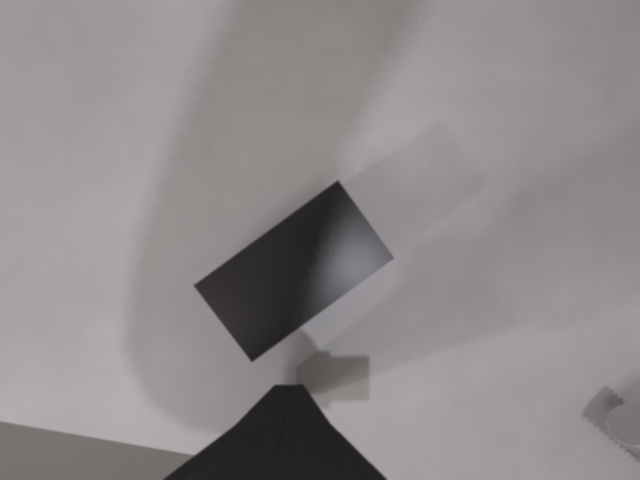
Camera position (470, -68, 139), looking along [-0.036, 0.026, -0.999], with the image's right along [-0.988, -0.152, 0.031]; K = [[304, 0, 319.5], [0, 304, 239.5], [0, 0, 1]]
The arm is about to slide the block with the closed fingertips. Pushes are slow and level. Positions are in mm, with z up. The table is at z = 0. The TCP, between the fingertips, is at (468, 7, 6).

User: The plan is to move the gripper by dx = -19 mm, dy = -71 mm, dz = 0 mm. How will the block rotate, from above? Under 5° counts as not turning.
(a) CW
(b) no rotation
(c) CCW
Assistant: c
